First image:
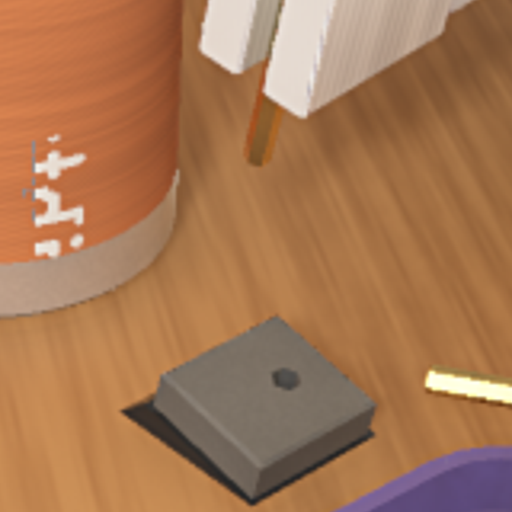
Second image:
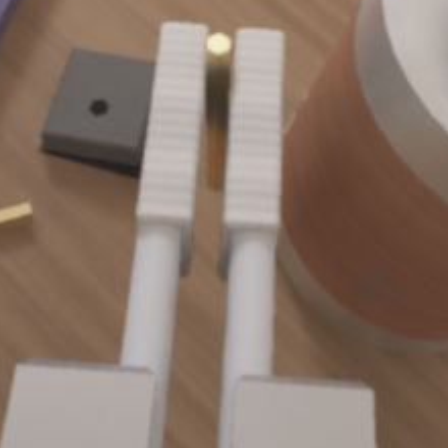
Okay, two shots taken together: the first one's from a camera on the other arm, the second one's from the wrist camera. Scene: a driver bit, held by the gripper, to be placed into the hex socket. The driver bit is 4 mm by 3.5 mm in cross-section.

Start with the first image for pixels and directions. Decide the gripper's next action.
Twist the driver bit 7° clockwise, as seen from its back end. Move the driver bit 11.3 mm to the right and 29.5 mm nearer to the camera. Then slide it straight in.
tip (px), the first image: [256, 158]
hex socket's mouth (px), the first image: [286, 379]
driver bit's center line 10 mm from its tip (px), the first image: [270, 103]
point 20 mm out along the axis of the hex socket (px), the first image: [317, 268]
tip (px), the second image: [216, 182]
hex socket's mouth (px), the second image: [99, 107]
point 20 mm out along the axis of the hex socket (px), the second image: [90, 49]
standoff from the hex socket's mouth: 10.5 mm
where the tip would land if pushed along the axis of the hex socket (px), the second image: [215, 209]
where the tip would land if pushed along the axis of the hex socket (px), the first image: [242, 215]
